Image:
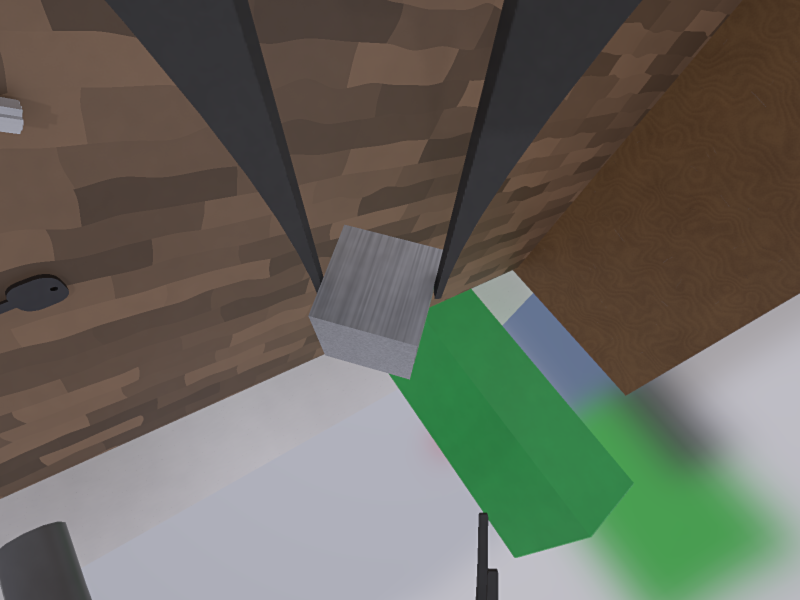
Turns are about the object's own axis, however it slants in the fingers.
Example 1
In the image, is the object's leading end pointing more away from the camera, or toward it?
Away
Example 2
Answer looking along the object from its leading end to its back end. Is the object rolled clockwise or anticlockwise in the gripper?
Anticlockwise
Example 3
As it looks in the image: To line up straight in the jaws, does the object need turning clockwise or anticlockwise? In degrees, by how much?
Anticlockwise, 17.3°
